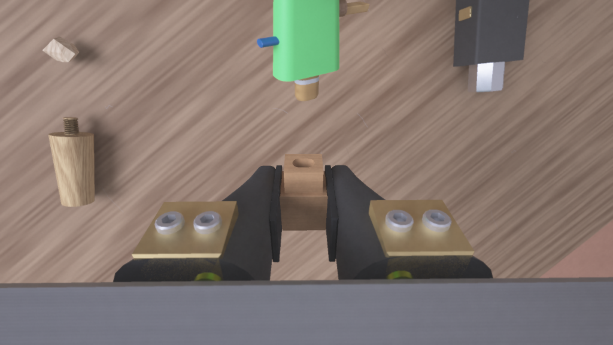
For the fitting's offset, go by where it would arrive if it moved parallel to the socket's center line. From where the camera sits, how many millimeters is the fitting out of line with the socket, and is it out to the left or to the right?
1.0 mm, to the right

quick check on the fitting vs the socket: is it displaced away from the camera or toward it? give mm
away from the camera, 0.9 mm

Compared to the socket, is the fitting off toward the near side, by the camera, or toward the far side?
Toward the far side, 0.9 mm.

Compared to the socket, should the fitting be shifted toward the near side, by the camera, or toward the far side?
Toward the near side, 0.9 mm.

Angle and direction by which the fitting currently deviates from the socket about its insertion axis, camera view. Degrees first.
30° counterclockwise
